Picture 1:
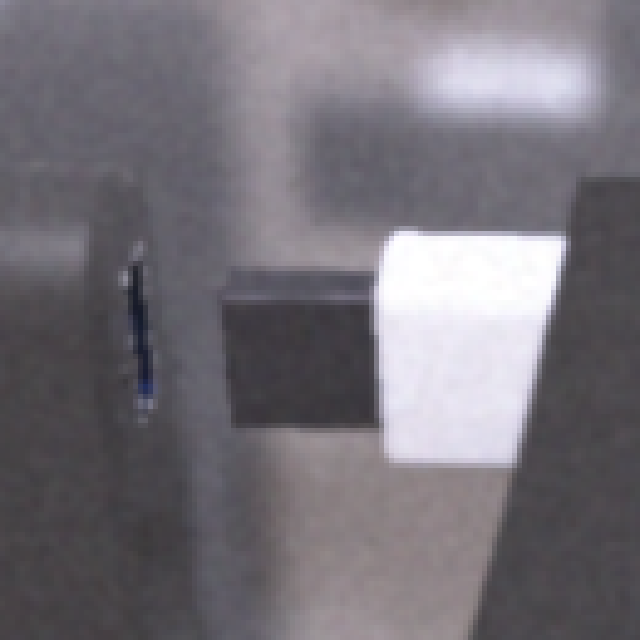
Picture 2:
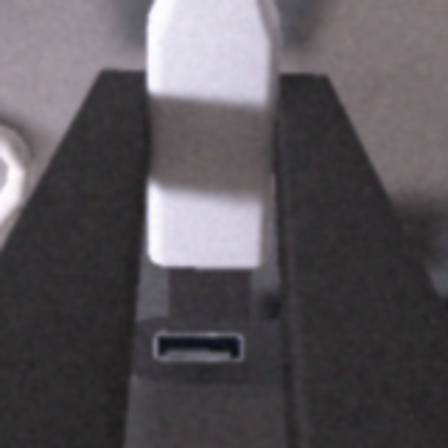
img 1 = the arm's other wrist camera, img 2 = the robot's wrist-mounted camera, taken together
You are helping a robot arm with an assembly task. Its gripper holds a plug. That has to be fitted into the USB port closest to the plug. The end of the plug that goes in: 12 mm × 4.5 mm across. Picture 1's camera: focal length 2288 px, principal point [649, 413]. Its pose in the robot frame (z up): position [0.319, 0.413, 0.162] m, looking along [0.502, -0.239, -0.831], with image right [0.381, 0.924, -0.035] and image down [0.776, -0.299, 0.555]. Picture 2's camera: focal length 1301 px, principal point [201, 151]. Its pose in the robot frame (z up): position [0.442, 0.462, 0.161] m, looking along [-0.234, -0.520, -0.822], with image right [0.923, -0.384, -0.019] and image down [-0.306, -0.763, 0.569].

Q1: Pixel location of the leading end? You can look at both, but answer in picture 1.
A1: [230, 348]
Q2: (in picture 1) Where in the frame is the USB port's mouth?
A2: [140, 334]
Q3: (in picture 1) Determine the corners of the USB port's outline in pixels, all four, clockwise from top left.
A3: [139, 245], [155, 386], [141, 422], [124, 280]
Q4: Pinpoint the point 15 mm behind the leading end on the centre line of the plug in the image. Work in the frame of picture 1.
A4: [426, 352]
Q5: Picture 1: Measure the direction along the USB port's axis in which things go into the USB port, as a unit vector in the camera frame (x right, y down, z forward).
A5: [-1.00, -0.04, 0.02]
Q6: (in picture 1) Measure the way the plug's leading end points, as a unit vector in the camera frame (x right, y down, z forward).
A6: [-1.00, -0.02, 0.01]
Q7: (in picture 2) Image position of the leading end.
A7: [208, 310]
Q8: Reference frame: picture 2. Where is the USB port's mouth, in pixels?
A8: [198, 346]
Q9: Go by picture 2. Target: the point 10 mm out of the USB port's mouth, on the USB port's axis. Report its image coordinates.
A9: [199, 296]
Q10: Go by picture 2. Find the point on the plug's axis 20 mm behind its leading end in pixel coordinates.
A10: [210, 201]
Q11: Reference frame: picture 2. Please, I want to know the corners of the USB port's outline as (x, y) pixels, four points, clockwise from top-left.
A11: [157, 334], [240, 336], [240, 359], [155, 357]
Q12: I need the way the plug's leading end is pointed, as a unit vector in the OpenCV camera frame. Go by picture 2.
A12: [-0.01, 0.83, 0.56]
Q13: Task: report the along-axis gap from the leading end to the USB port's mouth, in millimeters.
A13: 6.6
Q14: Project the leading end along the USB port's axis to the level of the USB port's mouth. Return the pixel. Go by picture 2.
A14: [207, 343]
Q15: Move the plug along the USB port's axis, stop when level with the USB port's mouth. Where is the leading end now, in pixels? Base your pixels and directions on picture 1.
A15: [144, 344]
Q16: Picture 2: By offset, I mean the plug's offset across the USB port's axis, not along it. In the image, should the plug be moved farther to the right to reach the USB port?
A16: No
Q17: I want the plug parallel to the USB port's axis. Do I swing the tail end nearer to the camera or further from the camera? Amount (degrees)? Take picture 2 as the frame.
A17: 1 degree nearer
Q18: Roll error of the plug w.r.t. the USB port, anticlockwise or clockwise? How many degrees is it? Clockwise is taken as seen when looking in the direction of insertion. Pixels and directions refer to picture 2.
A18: 0 degrees
